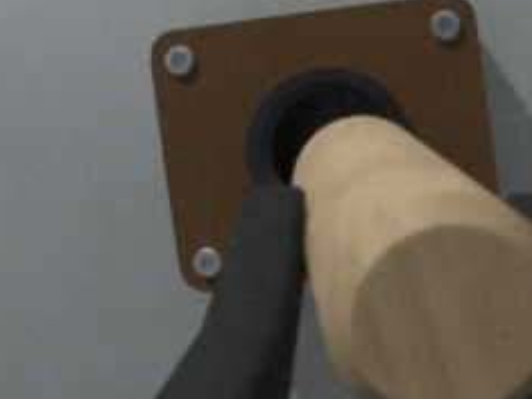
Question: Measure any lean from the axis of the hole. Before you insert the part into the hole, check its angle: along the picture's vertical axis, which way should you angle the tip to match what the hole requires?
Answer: Down

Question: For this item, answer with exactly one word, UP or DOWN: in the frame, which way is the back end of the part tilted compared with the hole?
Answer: DOWN

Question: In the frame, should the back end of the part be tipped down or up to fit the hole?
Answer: up

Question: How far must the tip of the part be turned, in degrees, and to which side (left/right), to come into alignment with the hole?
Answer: 8 degrees, right

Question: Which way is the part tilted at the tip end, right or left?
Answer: Left

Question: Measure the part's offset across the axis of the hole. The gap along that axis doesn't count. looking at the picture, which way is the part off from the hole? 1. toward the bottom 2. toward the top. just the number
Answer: 1

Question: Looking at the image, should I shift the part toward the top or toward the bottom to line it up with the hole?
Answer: Shift it toward the top of the image.

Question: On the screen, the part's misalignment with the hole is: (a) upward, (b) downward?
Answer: (b) downward

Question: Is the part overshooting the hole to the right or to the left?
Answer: right
